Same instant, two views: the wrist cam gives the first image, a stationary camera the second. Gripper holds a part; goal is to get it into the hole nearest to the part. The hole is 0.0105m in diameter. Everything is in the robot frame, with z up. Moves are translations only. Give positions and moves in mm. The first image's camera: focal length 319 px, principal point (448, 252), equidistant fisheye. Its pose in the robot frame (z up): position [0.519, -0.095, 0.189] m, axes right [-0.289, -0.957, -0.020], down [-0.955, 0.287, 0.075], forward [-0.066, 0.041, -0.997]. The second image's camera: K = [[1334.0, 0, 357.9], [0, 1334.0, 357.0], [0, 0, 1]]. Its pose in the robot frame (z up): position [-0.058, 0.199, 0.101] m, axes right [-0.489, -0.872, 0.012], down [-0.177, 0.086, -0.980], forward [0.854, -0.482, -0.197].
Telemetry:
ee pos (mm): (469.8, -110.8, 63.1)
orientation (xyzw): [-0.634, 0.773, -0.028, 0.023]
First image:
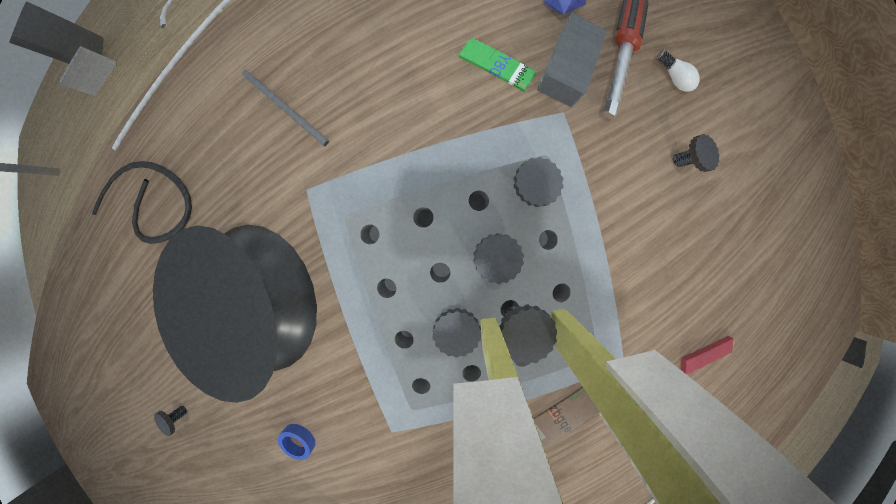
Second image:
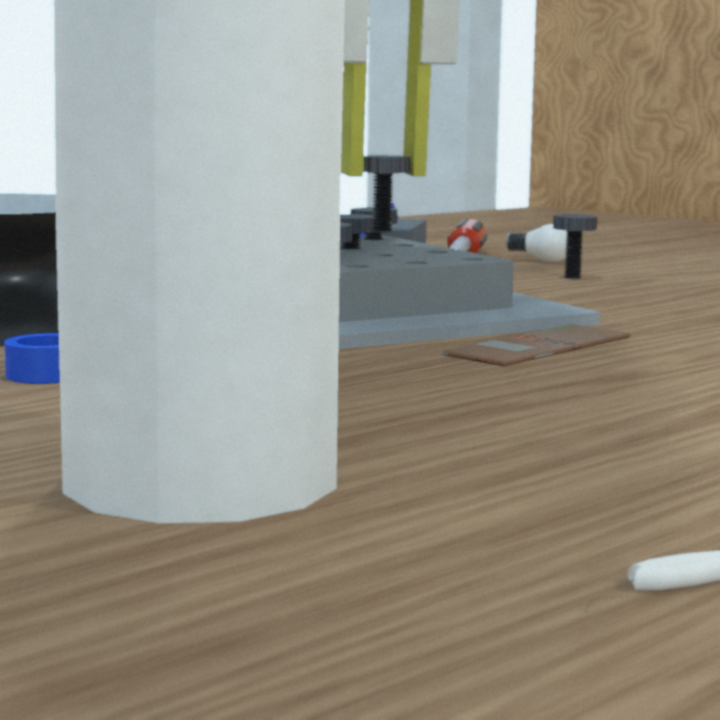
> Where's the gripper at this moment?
(469.8, -110.8, 63.1)
